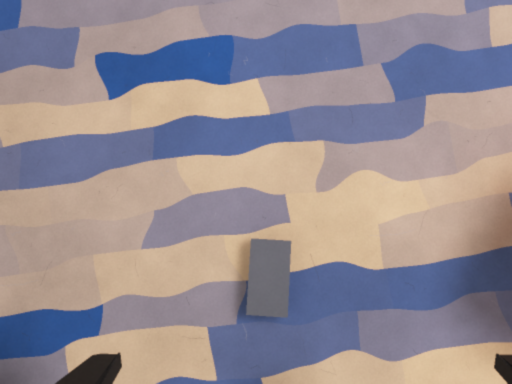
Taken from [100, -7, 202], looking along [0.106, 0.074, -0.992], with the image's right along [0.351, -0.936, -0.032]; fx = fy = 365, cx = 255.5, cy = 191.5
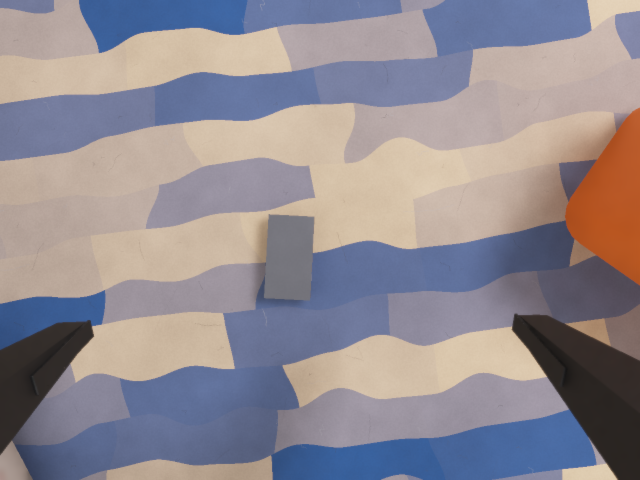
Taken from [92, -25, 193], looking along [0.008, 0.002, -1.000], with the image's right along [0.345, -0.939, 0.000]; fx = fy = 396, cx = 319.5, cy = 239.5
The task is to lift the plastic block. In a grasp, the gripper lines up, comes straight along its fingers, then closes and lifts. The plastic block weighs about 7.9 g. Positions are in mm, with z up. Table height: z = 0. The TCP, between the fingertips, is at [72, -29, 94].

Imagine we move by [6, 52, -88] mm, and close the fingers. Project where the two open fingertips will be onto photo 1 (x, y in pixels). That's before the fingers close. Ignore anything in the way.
[104, 256] and [298, 255]

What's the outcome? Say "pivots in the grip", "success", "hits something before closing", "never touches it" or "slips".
slips

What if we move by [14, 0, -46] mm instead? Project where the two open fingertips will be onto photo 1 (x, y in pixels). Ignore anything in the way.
[179, 288] and [434, 287]

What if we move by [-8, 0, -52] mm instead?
[162, 337] and [411, 338]

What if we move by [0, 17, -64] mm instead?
[144, 300] and [371, 299]

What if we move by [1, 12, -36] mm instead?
[130, 314] and [404, 314]
